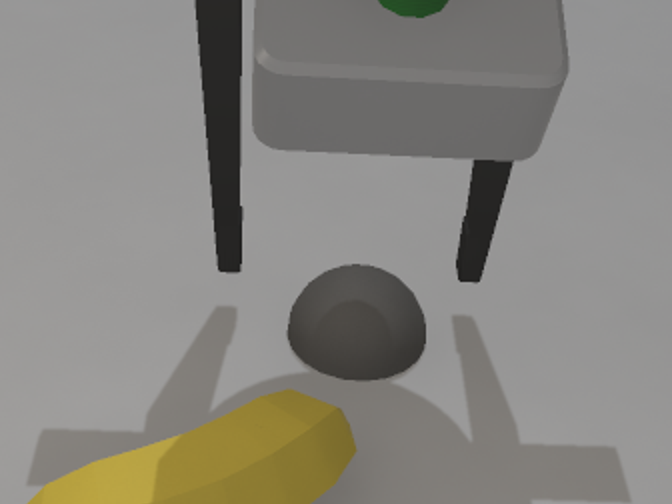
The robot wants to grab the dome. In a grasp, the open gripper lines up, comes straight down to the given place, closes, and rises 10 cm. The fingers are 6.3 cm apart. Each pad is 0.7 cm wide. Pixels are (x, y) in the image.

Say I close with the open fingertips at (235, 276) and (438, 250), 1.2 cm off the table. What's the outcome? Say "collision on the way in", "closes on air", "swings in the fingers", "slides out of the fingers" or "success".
slides out of the fingers
